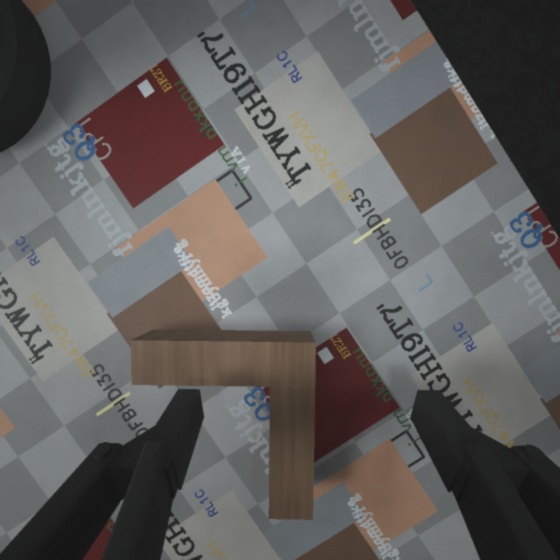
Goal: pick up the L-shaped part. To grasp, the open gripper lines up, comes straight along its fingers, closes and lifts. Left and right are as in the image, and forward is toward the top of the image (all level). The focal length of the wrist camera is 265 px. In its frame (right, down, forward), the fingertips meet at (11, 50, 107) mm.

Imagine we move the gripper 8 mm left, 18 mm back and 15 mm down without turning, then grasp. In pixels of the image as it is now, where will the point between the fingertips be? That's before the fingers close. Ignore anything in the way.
(286, 425)

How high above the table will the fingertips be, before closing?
17 mm

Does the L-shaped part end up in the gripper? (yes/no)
yes
